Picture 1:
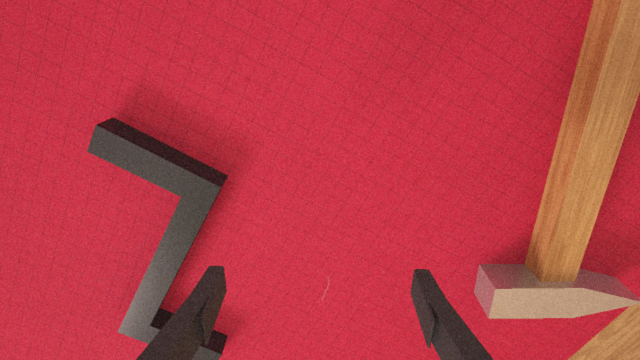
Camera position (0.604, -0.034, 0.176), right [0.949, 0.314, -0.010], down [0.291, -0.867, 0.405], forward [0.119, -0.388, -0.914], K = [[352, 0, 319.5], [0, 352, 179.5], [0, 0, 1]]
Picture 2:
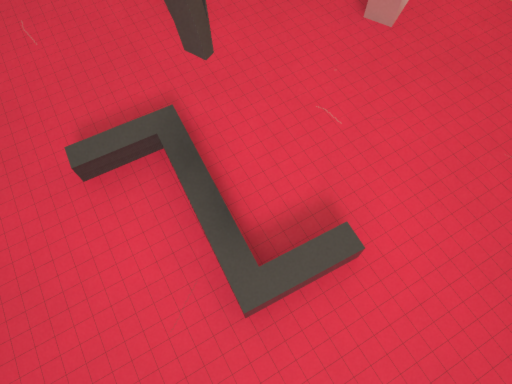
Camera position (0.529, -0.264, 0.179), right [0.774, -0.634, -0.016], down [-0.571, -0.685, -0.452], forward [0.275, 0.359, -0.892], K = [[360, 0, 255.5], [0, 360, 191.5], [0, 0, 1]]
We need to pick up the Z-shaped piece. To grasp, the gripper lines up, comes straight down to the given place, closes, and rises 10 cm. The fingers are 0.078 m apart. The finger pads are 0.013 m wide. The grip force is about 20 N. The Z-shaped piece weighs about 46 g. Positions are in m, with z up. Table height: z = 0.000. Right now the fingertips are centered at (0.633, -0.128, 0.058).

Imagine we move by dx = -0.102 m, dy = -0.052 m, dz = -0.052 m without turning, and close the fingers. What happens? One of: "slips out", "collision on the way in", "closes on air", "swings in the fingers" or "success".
collision on the way in
